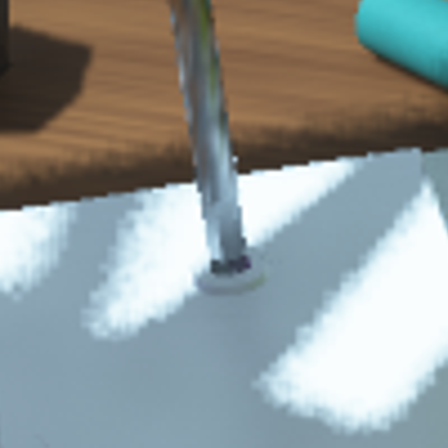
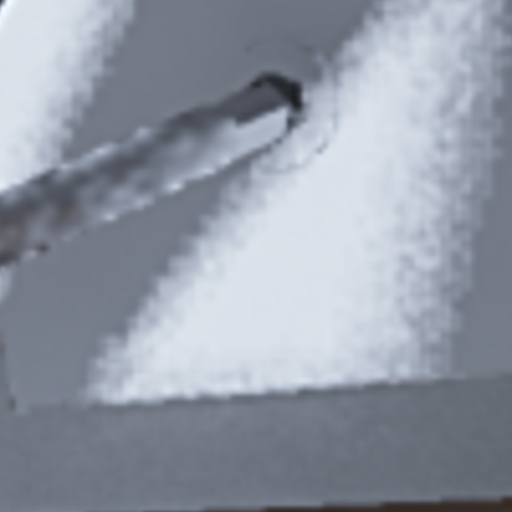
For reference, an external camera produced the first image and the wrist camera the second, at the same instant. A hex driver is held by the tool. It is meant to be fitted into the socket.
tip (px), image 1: (227, 252)
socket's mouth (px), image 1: (229, 264)
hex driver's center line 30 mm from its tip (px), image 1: (198, 61)
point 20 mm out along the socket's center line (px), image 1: (208, 137)
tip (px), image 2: (262, 113)
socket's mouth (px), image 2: (271, 106)
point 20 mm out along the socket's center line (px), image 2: (162, 166)
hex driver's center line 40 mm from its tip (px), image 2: (18, 223)
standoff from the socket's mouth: 2 mm
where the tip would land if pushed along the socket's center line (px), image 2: (272, 108)
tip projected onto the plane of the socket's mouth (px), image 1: (229, 264)
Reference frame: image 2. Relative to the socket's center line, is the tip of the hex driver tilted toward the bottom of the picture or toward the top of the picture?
down
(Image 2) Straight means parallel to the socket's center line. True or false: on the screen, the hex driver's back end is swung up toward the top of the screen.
True
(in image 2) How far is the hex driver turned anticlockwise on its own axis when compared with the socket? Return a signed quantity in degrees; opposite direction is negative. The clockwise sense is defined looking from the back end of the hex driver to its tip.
-21
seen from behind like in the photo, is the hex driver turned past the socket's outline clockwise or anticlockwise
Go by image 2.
clockwise
